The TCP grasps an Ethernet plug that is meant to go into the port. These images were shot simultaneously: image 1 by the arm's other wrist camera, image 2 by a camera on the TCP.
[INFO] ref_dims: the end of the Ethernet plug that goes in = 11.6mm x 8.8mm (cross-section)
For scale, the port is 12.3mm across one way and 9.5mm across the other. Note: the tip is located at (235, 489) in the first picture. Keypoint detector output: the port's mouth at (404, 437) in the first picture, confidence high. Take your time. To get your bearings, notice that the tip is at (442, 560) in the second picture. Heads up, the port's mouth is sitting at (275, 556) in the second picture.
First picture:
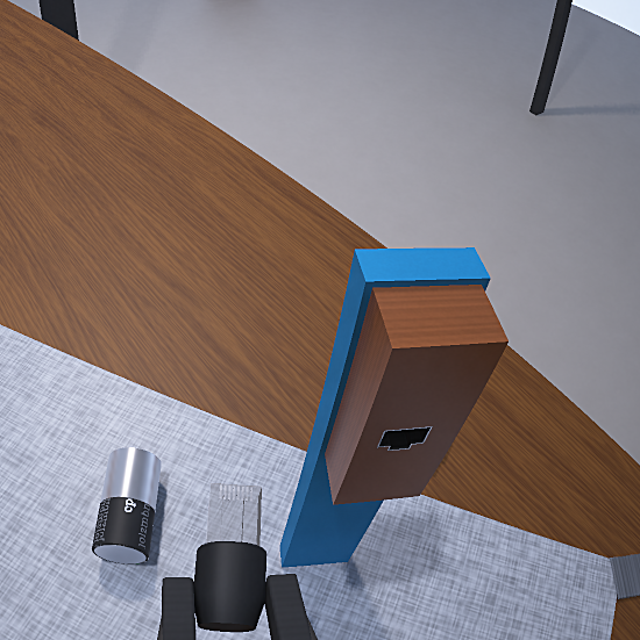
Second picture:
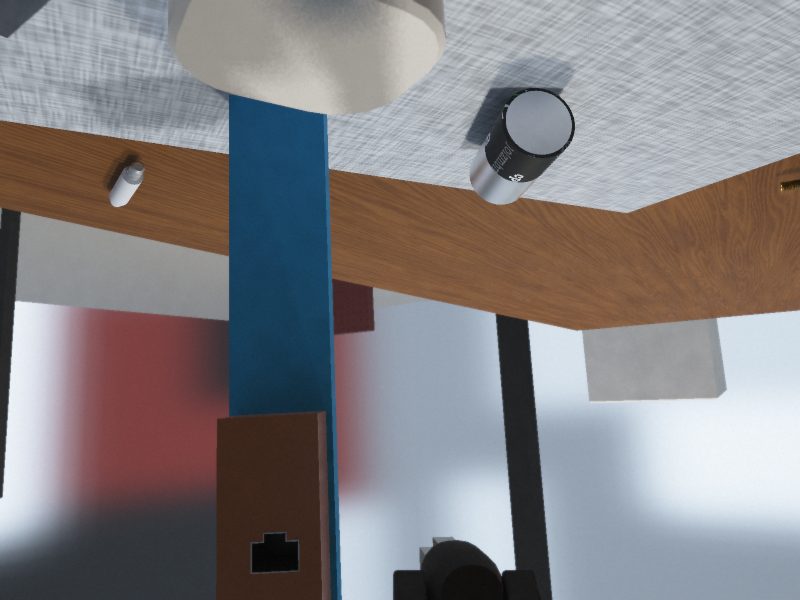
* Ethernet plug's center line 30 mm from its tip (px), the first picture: (227, 615)
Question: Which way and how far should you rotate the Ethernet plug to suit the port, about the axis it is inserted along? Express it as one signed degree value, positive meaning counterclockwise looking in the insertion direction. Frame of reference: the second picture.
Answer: +3°
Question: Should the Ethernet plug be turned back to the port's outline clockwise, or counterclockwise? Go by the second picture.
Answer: counterclockwise
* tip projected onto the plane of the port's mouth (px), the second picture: (439, 547)
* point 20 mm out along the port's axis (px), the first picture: (422, 507)
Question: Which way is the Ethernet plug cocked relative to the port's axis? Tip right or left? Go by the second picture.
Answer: left
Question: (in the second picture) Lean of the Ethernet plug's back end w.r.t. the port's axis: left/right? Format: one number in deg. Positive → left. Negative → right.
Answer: -4
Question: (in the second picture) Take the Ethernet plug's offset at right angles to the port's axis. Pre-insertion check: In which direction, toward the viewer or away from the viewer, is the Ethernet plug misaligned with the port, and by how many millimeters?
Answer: Toward the viewer, 13.2 mm
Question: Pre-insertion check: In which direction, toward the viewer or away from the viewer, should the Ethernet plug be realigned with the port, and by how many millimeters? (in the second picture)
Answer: Away from the viewer, 13.2 mm
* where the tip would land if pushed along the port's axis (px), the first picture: (232, 448)
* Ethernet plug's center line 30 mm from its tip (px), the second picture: (469, 594)
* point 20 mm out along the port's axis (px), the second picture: (256, 582)
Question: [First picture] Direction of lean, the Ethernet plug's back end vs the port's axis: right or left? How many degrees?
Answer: left, 7°
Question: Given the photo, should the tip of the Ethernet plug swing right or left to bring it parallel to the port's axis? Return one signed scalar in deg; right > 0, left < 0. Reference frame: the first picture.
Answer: -7
